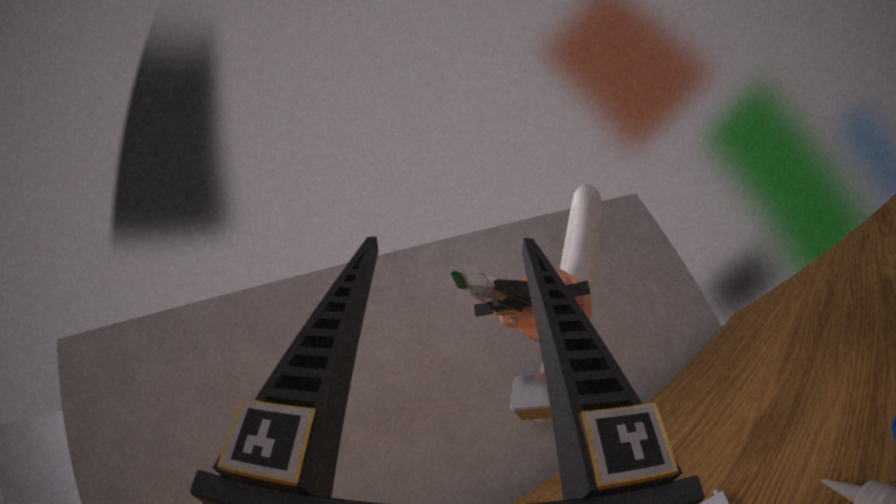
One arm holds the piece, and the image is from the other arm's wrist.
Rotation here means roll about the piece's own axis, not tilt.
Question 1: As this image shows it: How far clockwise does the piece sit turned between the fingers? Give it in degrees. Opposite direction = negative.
-20

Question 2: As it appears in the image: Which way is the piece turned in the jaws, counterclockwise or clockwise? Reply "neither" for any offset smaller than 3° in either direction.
Counterclockwise
